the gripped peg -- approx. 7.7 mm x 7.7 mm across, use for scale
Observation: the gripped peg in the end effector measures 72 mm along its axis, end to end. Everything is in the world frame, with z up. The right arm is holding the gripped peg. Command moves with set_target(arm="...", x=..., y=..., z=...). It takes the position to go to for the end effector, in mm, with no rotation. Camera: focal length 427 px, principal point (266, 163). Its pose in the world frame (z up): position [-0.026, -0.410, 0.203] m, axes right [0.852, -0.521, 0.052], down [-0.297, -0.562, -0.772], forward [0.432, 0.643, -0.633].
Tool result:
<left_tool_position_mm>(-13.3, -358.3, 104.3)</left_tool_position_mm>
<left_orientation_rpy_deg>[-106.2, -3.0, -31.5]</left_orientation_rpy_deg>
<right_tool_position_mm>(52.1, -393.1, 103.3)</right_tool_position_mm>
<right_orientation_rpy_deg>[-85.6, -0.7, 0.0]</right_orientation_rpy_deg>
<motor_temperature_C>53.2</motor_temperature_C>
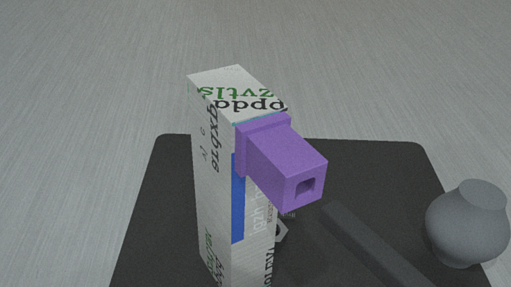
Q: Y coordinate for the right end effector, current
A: -393.1
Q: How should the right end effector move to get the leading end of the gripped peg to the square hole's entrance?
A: set_target(arm="right", x=49.1, y=-383.7, z=106.7)
